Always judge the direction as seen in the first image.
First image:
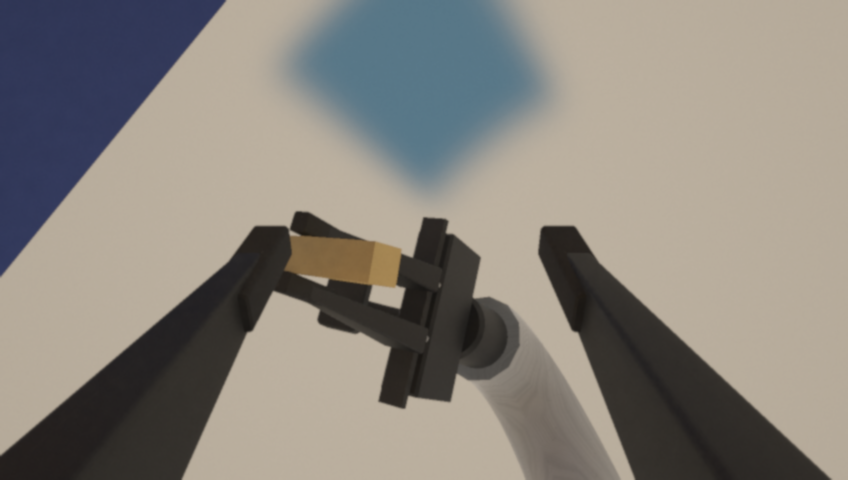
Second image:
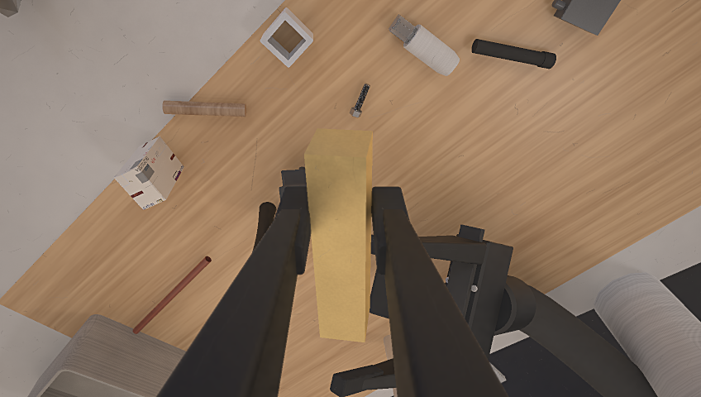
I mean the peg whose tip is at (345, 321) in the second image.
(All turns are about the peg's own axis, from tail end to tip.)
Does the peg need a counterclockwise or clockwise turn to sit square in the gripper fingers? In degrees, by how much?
clockwise, 8°
